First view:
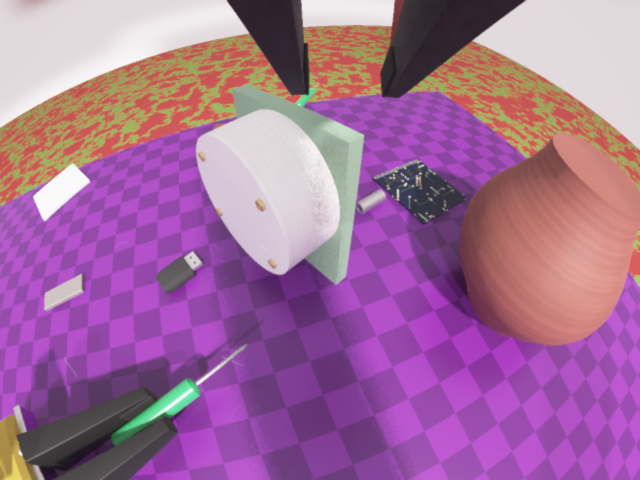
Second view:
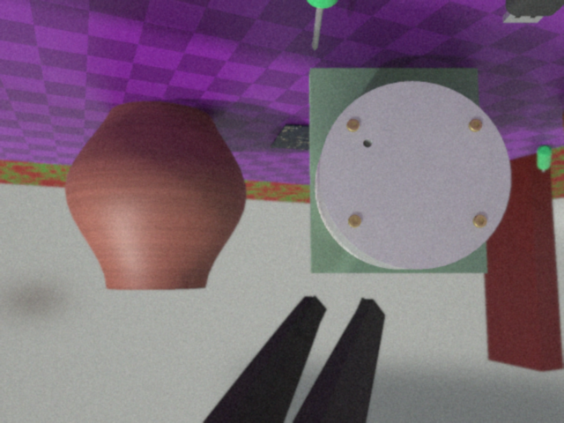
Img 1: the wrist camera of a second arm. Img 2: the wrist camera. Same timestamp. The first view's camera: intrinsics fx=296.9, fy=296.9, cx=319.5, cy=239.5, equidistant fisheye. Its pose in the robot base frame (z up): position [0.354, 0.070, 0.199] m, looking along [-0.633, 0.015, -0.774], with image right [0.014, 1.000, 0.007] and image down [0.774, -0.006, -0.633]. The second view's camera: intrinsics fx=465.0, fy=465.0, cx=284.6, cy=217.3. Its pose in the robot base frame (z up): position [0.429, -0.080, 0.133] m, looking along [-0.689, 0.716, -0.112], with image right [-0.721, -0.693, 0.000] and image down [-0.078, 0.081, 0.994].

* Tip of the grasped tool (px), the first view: (247, 344)
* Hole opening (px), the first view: (263, 246)
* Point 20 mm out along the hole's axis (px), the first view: (233, 268)
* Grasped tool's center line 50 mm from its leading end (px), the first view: (176, 399)
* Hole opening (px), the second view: (367, 143)
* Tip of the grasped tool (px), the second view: (314, 50)
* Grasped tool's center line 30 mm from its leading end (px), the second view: (320, 5)
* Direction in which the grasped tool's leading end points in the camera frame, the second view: [0.00, 0.11, 0.99]
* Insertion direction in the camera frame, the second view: [0.00, 0.11, 0.99]
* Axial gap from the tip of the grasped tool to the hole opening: 38 mm
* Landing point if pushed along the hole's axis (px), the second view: (309, 88)
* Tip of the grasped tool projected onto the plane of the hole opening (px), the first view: (299, 301)
